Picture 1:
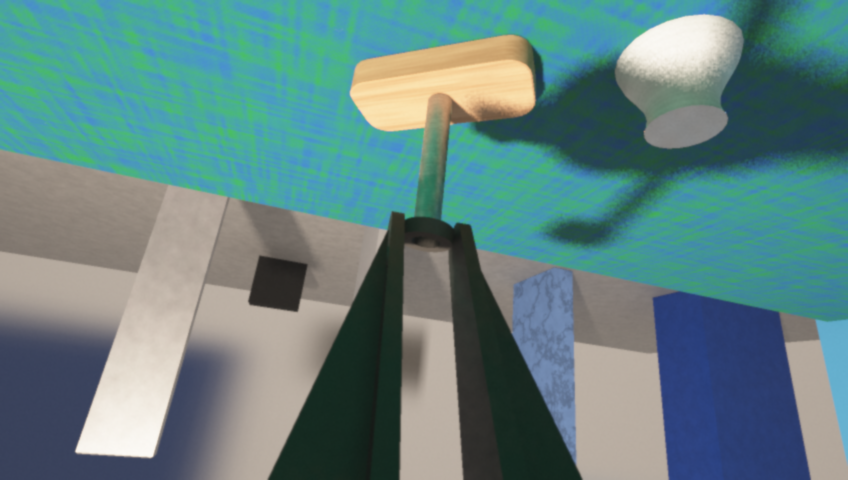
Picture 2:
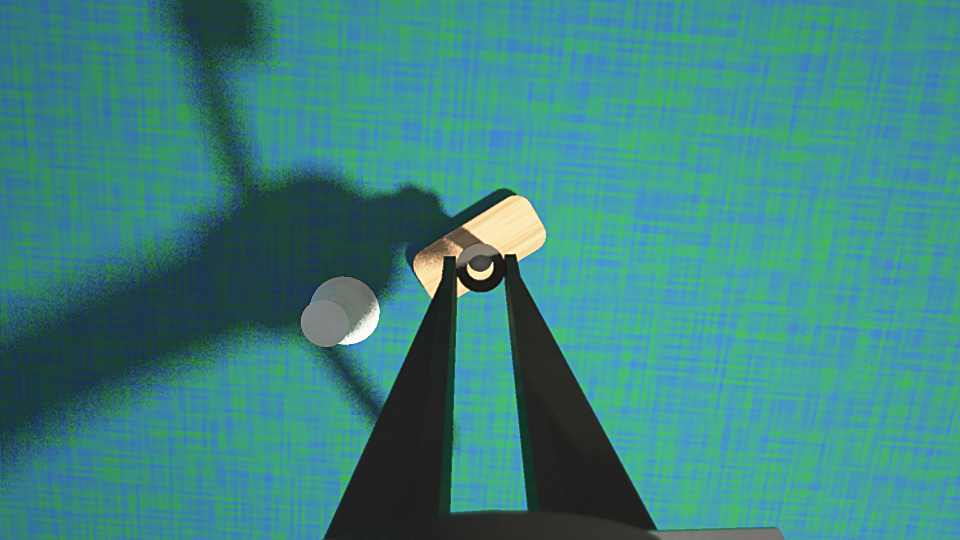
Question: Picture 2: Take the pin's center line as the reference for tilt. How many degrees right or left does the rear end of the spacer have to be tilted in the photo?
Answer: 3° left.
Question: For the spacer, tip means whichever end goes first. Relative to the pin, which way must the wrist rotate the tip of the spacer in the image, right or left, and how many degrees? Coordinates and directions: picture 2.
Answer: Right, 3 degrees
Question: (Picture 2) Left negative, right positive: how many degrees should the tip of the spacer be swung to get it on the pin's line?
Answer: 3°
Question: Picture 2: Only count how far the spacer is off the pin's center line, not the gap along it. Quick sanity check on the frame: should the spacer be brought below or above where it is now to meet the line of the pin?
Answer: Above
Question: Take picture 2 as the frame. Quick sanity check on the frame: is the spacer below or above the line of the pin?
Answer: Below
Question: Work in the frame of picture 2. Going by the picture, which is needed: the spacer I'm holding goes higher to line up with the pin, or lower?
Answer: higher
